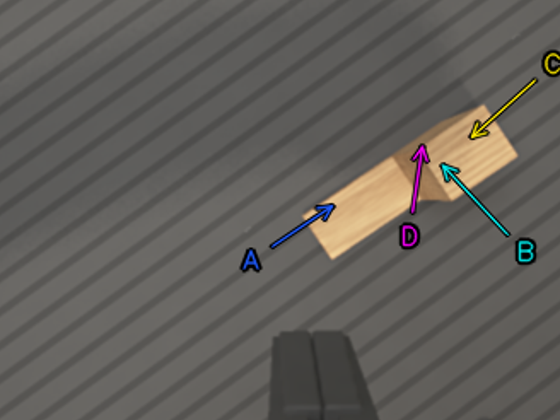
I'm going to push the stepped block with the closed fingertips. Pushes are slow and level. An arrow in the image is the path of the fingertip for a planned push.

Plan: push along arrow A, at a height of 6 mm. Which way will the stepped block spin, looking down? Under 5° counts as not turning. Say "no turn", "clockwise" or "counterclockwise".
no turn
